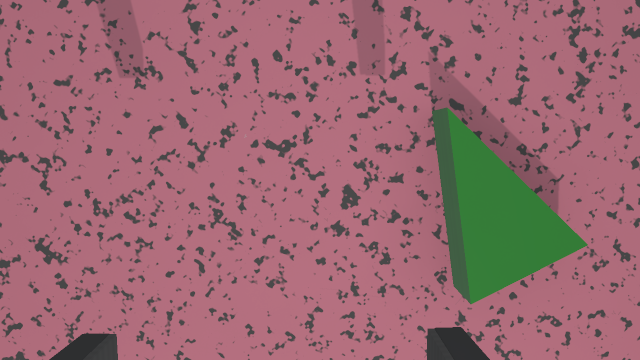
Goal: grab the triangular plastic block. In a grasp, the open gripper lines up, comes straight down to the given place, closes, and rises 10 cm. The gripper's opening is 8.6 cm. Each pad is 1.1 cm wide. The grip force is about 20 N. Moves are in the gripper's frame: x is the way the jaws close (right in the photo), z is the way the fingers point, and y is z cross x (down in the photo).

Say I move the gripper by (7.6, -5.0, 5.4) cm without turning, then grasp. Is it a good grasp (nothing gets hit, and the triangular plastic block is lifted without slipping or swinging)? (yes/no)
no

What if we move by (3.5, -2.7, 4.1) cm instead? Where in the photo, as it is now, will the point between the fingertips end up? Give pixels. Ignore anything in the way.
(375, 225)

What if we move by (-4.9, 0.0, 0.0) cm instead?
(97, 353)

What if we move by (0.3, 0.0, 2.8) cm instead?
(289, 310)

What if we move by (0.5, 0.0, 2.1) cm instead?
(294, 318)

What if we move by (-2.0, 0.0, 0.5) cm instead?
(205, 343)
